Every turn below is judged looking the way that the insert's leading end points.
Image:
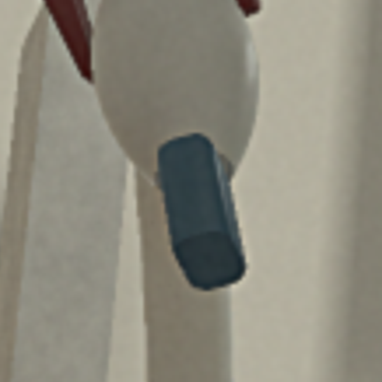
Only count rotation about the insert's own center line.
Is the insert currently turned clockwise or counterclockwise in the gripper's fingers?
counterclockwise

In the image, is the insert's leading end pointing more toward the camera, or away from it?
toward
